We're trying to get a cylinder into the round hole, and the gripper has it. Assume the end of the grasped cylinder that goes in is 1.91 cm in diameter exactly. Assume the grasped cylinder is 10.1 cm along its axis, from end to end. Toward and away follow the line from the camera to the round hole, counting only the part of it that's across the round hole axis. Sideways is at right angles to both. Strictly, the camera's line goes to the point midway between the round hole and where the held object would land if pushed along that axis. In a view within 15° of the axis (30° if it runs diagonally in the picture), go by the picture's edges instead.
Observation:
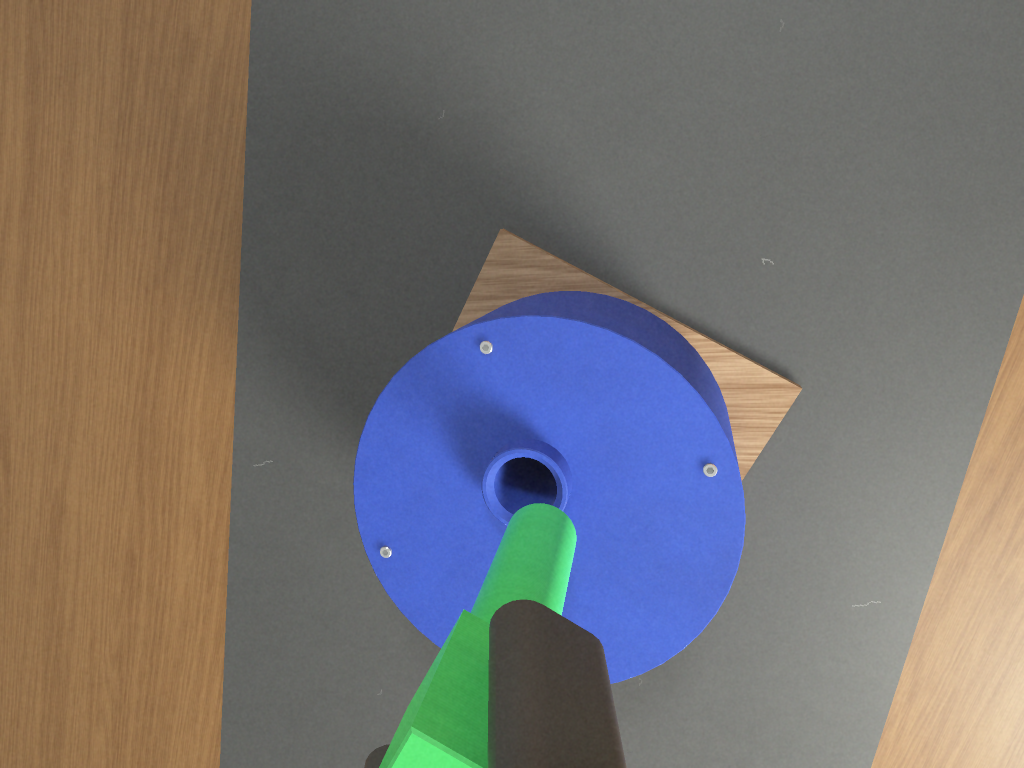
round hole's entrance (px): (523, 490)
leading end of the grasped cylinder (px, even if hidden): (542, 532)
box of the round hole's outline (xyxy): [492, 459, 555, 520]
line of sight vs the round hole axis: 25 degrees
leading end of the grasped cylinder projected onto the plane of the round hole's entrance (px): (552, 510)
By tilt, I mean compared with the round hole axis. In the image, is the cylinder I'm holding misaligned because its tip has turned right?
No
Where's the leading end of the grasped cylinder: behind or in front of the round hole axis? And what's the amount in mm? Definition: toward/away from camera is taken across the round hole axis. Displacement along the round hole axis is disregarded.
1.3 mm behind
